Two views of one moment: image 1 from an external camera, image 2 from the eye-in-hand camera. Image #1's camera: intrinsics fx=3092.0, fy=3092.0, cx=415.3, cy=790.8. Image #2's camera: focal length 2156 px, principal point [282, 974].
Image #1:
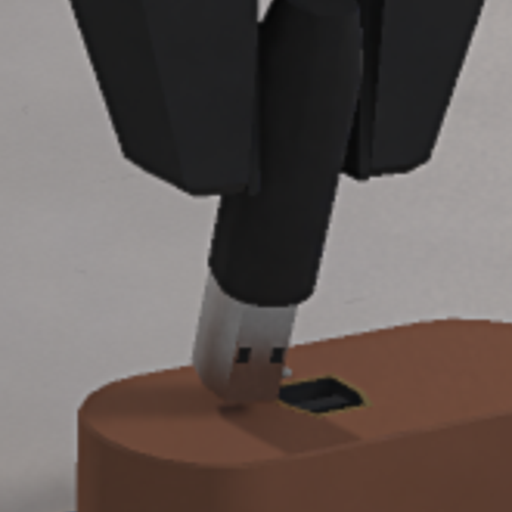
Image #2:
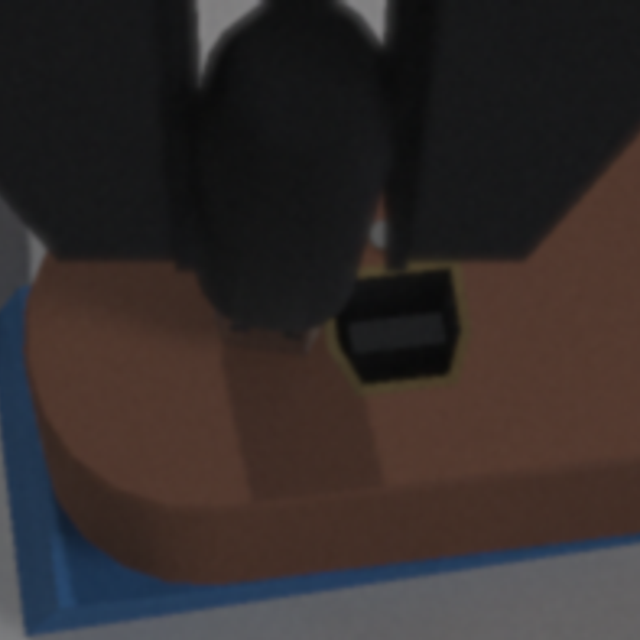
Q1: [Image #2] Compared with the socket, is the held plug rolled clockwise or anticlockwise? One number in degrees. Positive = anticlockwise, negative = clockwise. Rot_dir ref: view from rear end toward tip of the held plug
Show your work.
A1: Across its tip, its midline runs from [211, 288] to [329, 305]
Matched to the socket, that would run from [211, 304] to [329, 290]
So it's rolled about 15° clockwise
Answer: -15
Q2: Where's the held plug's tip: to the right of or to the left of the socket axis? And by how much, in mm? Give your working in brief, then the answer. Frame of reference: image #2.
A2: Tip at [270, 297], socket at [397, 327]
Gap along the axis ≈ 2.2 mm
Pushed straight in, it lands at [269, 312]
Its miss has a component of 128.9 px to the left
Scale that way ≈ 14.65 px/mm
Offset = 128.9 / 14.65 = 8.8 mm
Answer: 8.8 mm left
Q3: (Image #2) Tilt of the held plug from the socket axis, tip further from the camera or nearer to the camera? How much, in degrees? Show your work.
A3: If it were straight, the held plug would be seen about 27° from end-on
It's seen about 14° from end-on
Its rear end leans 27 - 14 = 13° nearer to the camera, so its tip points further from the camera
Answer: 13 degrees further
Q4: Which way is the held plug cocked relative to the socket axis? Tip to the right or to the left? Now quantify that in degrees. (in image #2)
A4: 3 degrees left
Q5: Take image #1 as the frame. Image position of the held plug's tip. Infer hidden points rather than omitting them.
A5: [239, 382]
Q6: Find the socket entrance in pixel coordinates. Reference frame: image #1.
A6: [319, 396]
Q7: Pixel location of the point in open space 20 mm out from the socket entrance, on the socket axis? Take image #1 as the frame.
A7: [332, 206]
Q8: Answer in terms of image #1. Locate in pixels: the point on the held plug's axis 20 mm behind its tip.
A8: [275, 208]
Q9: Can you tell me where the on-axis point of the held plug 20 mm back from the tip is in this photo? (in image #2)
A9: [283, 210]
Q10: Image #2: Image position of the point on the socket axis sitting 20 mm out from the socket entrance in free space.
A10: [422, 170]
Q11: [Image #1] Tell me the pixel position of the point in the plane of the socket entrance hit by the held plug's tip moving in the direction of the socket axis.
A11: [237, 403]
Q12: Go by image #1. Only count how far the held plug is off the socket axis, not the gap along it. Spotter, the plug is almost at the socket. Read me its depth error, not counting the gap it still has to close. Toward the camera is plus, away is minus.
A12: +3.3 mm
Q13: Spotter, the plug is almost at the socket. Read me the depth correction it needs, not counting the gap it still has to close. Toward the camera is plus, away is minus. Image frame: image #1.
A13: -3.3 mm
